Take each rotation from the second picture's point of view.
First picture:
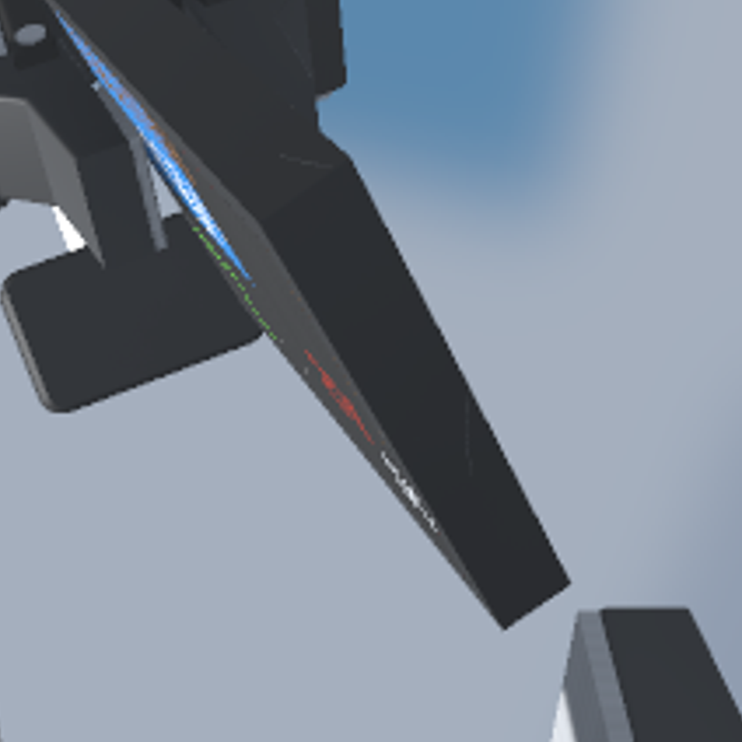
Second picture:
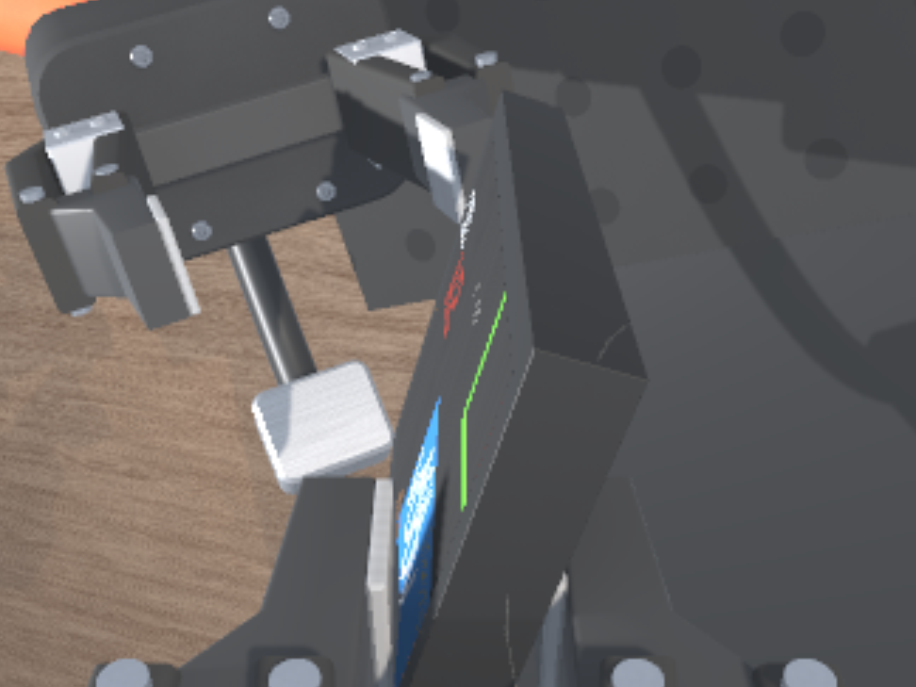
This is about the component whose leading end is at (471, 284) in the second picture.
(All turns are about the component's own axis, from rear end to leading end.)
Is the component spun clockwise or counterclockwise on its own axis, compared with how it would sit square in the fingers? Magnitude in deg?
17° clockwise
